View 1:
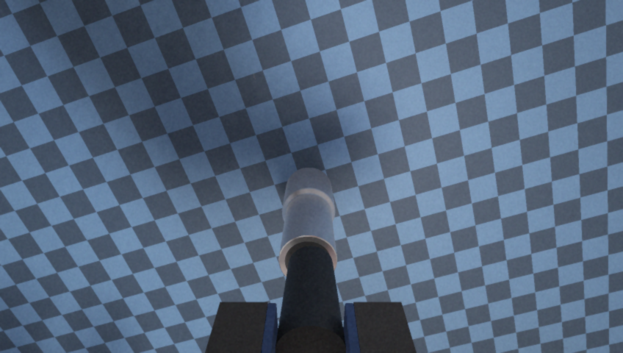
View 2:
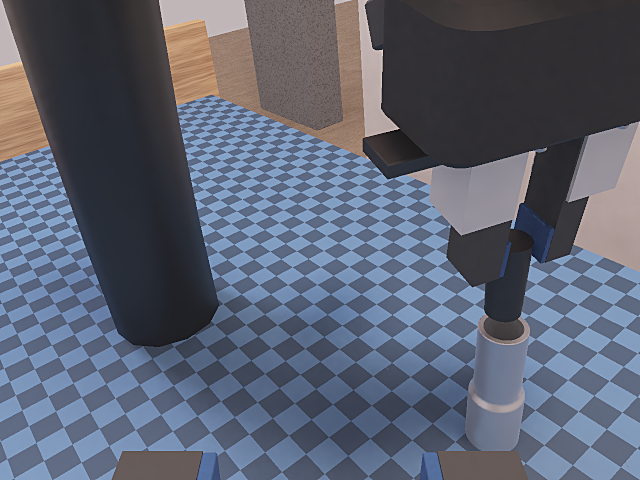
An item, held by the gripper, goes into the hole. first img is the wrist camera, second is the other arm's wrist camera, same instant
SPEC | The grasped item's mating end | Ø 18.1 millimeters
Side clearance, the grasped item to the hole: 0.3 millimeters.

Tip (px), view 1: (310, 265)
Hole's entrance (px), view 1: (307, 261)
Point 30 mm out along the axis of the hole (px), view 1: (307, 316)
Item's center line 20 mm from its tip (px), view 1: (310, 302)
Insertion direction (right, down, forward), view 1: [0.00, -0.34, 0.94]
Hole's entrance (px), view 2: (503, 326)
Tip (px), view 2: (502, 310)
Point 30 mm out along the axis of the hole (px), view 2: (509, 276)
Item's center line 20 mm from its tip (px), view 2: (506, 276)
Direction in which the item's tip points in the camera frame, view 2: [0.09, 0.83, 0.54]
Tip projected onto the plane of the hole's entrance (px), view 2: (501, 321)
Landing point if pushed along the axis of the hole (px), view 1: (310, 254)
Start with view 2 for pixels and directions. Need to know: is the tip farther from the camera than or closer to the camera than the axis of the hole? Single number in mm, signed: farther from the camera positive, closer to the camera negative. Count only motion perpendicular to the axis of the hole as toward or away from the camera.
3
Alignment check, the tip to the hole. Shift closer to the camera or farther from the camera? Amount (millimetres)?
3 mm closer
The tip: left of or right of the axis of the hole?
Left
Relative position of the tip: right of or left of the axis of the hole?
Left
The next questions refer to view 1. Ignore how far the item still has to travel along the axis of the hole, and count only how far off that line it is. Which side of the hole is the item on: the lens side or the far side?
the lens side
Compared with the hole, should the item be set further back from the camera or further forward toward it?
Further back
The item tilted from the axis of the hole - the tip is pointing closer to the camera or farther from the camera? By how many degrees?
0 degrees
